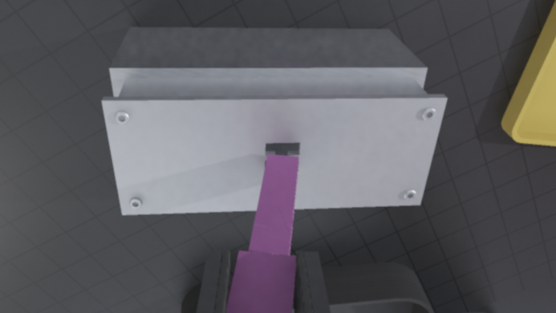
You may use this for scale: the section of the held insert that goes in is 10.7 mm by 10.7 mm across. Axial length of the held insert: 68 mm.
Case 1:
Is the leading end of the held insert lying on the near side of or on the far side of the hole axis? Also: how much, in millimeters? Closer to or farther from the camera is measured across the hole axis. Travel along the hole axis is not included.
far side, 1.9 mm
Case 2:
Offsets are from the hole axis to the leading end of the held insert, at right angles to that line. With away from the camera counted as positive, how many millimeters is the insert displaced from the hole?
1.9 mm
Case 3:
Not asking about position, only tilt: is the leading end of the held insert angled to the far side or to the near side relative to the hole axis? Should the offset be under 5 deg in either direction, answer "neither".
neither
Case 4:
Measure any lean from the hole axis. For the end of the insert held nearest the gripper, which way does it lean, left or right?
left
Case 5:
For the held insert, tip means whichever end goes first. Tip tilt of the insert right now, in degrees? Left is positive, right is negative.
-12°
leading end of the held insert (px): [282, 167]
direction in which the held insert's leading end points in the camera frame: [0.09, -0.61, 0.78]
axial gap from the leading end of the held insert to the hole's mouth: 3.2 mm
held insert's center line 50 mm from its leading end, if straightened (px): [304, 269]
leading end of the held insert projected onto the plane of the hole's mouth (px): [281, 162]
